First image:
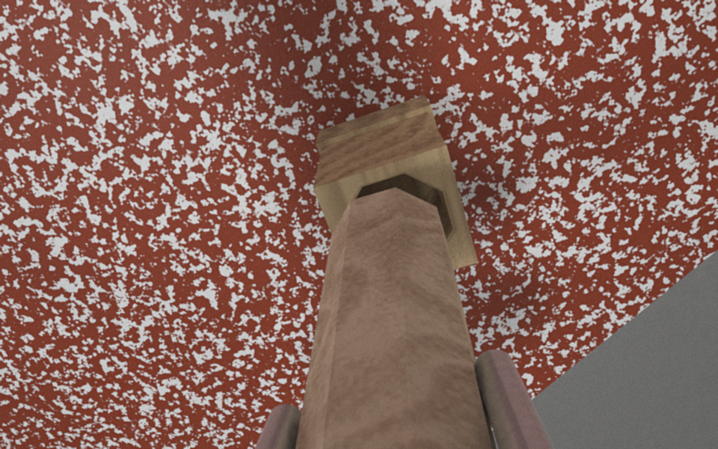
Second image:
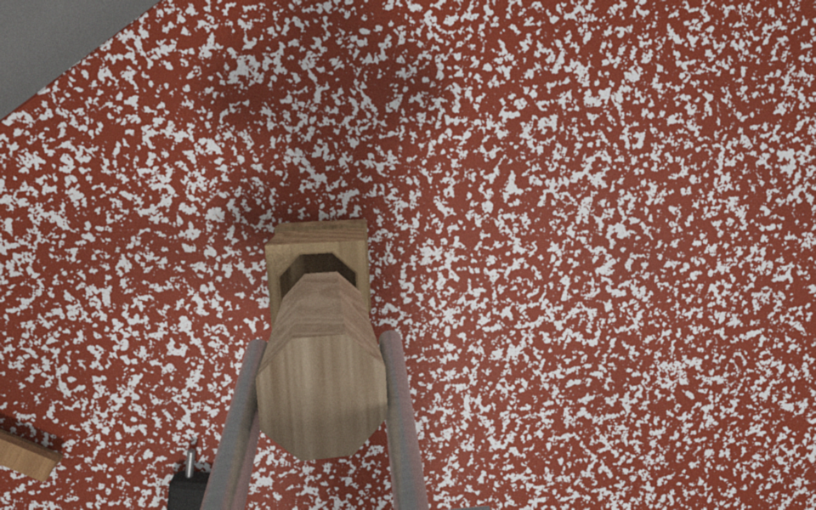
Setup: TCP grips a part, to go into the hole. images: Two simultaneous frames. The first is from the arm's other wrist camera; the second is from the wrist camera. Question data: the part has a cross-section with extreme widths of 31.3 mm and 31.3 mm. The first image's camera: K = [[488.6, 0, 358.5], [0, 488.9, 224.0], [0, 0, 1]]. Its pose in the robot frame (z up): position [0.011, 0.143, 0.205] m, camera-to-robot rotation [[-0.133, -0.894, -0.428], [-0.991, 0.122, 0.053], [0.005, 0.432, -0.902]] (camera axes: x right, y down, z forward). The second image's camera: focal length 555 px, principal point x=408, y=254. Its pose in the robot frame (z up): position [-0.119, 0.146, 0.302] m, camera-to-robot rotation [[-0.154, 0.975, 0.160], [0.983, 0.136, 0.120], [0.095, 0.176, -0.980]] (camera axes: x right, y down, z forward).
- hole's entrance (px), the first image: x=398, y=226
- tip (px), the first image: x=389, y=240
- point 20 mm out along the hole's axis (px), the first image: x=404, y=257
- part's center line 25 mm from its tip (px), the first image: x=391, y=292
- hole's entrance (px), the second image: x=318, y=291
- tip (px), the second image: x=323, y=310
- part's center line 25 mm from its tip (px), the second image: x=323, y=325
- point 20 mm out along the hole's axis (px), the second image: x=315, y=303
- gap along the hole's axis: 16 mm
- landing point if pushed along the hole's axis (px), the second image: x=325, y=300
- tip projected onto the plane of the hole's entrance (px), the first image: x=386, y=217
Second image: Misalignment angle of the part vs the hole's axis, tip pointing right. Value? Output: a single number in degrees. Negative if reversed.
-3
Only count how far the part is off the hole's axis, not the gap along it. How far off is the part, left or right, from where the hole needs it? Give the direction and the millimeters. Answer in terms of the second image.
3 mm right
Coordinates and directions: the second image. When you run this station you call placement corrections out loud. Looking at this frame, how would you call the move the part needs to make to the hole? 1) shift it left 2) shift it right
1
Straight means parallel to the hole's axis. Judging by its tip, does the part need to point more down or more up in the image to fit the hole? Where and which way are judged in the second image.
up
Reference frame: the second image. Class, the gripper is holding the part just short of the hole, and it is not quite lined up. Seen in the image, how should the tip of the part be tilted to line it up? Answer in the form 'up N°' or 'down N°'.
up 2°
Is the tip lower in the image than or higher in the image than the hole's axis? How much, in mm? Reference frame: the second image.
4 mm lower
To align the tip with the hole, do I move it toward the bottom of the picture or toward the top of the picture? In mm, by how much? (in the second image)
4 mm up
